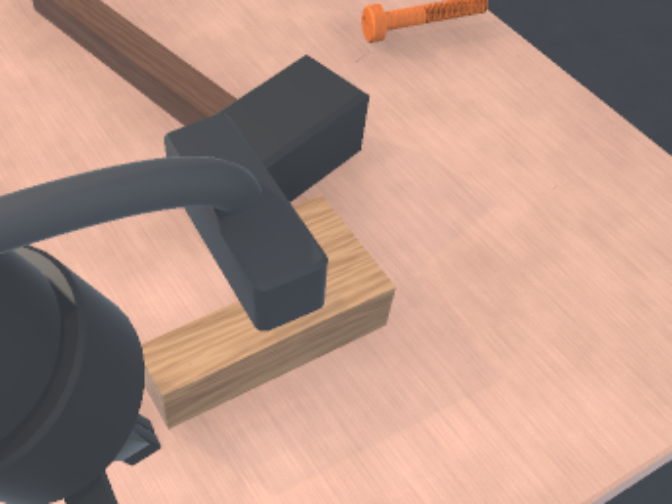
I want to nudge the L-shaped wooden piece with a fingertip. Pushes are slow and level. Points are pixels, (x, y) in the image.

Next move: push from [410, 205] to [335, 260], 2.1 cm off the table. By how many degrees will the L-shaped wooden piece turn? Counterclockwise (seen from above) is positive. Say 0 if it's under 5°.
0
